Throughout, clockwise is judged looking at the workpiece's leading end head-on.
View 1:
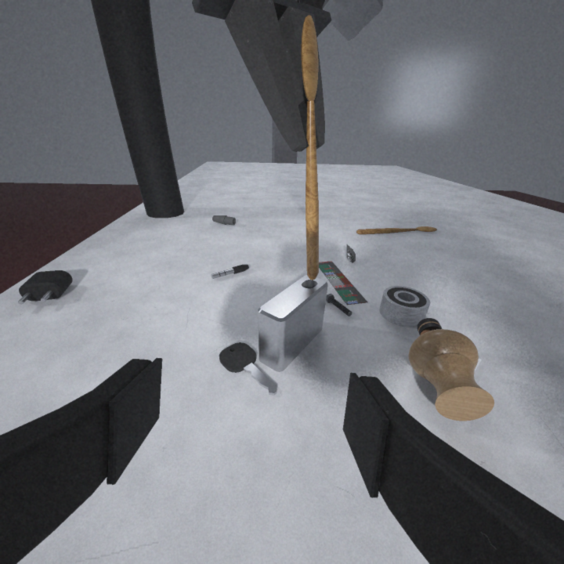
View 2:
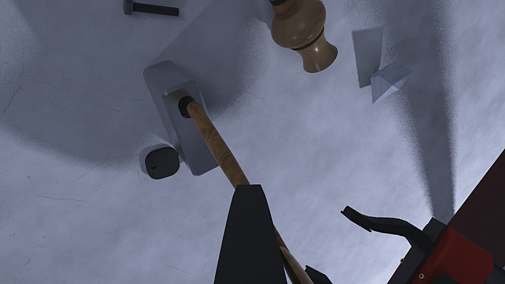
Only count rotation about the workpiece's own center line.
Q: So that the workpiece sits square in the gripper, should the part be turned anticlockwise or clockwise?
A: anticlockwise
